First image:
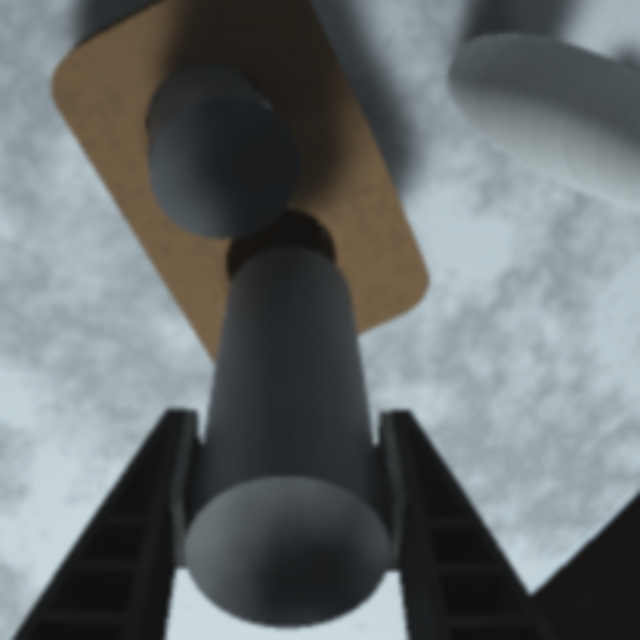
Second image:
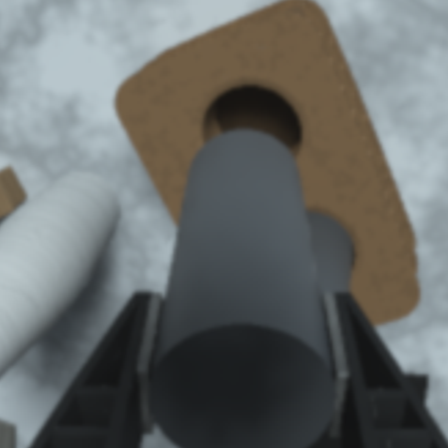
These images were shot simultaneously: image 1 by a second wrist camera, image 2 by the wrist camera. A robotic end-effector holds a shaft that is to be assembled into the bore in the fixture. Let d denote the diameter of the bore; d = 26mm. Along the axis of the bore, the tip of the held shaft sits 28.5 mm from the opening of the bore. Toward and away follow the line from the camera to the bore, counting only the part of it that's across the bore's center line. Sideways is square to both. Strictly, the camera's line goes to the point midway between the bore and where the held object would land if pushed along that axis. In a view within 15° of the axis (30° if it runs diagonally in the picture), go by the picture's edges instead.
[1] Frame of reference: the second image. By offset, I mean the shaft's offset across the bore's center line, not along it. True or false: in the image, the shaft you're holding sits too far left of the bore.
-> False

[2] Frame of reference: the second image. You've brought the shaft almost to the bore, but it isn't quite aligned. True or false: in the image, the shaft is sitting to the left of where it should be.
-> False

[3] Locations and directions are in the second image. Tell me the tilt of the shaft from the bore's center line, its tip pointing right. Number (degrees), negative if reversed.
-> -9

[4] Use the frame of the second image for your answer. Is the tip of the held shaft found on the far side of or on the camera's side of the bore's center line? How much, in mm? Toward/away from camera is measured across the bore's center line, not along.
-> Far side, 0.6 mm
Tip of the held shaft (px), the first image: [289, 305]
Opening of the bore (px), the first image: [282, 262]
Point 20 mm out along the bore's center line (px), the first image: [296, 296]
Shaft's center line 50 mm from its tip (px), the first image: [288, 446]
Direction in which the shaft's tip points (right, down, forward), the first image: [0.01, -0.60, 0.80]
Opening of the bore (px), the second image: [251, 134]
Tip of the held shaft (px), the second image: [243, 182]
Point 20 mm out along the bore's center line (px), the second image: [237, 160]
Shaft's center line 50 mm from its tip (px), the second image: [242, 303]
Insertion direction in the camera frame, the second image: [0.18, -0.58, 0.79]
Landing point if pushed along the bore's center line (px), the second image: [262, 141]
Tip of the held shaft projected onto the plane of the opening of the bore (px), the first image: [269, 255]
